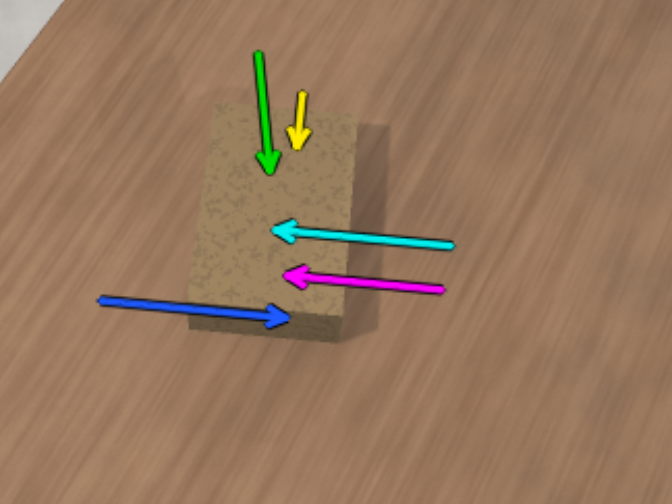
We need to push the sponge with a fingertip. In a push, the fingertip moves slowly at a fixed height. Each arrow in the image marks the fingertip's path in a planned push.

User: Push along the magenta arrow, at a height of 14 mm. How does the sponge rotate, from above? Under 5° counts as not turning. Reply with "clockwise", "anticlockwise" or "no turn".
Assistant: clockwise
